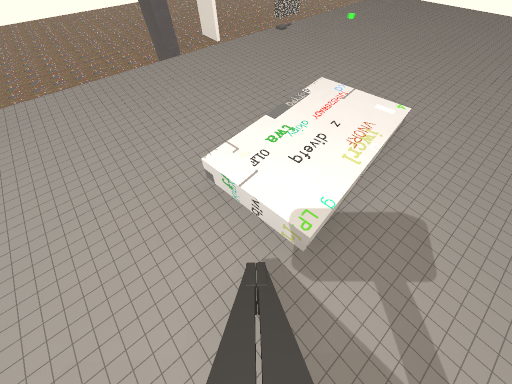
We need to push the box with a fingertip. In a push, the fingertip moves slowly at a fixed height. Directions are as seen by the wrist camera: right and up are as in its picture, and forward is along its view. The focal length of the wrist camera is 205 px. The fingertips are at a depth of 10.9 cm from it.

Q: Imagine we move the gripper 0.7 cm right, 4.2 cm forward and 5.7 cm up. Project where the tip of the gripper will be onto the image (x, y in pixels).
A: (266, 175)

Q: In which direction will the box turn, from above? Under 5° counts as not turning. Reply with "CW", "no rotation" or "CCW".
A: CW

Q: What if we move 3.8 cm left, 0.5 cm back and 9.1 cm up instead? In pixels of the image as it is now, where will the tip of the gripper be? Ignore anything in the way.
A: (181, 100)

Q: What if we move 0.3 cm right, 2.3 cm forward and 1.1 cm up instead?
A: (260, 243)

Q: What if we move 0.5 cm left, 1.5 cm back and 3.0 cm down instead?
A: (246, 354)

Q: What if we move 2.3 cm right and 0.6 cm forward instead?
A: (297, 271)
